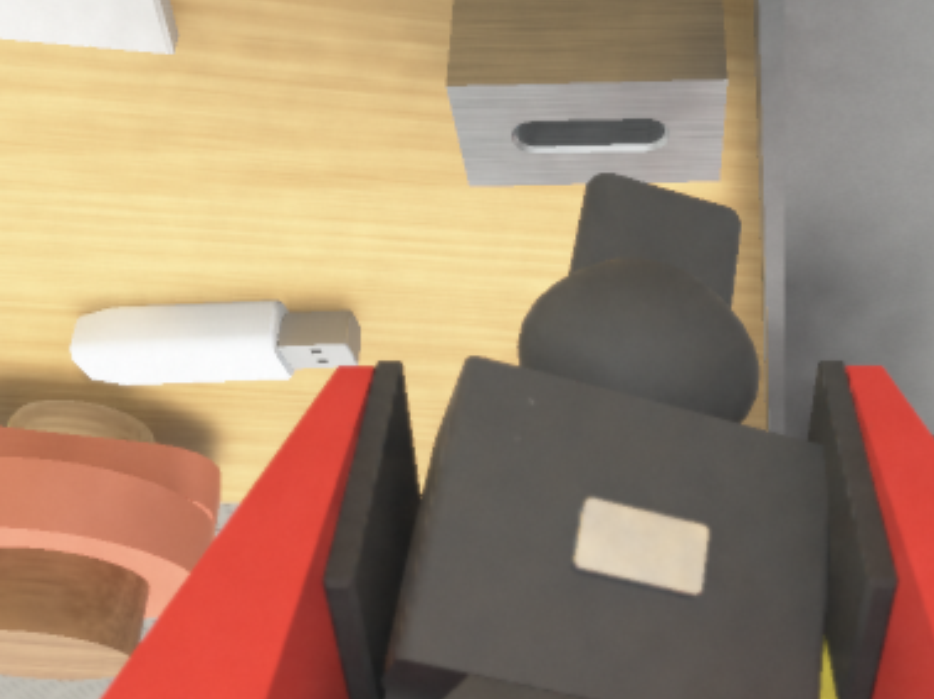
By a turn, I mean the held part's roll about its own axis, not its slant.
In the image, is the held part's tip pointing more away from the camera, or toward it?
Away

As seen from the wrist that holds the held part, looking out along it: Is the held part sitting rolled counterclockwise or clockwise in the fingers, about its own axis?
Clockwise
